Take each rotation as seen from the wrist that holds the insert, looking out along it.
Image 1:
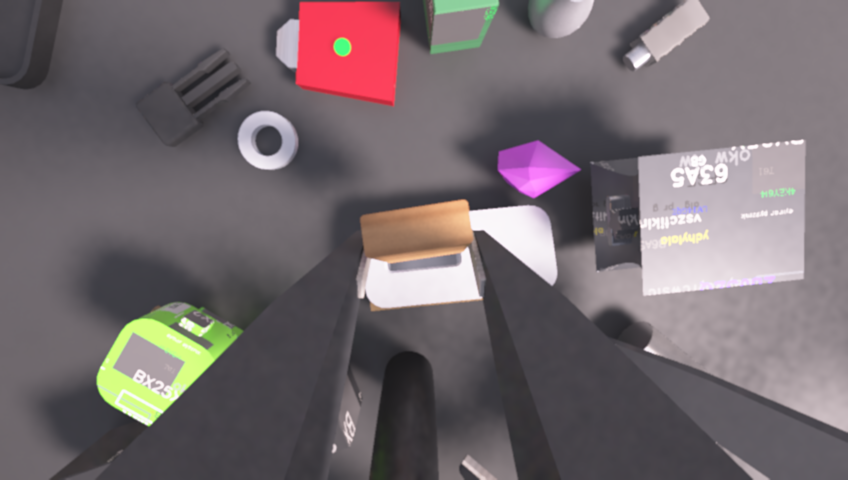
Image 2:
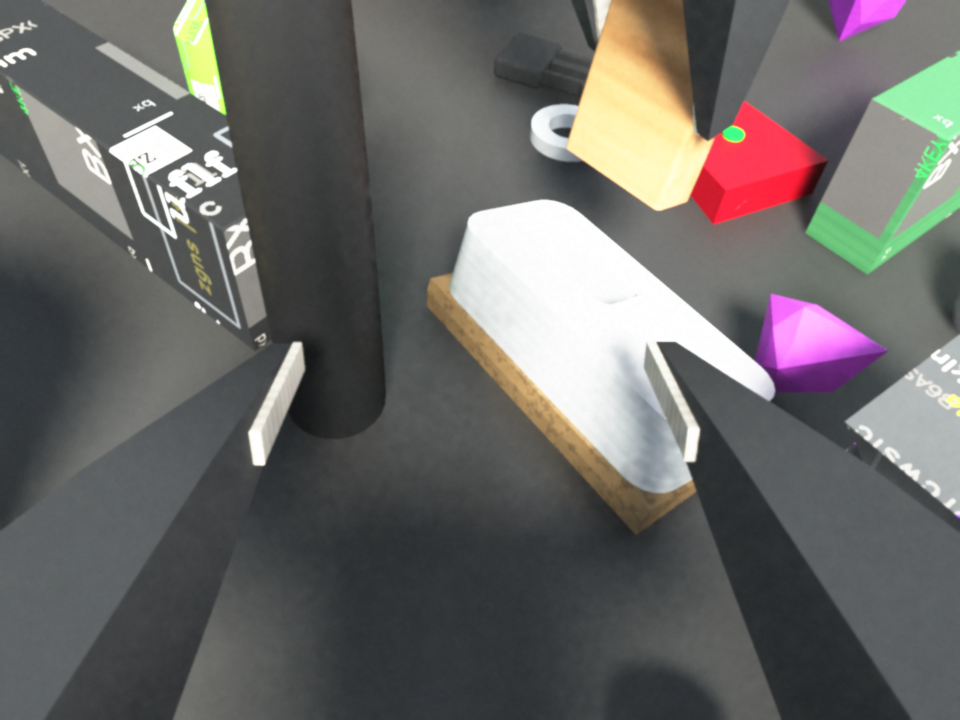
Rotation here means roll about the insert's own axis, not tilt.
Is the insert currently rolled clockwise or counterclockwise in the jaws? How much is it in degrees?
8° counterclockwise
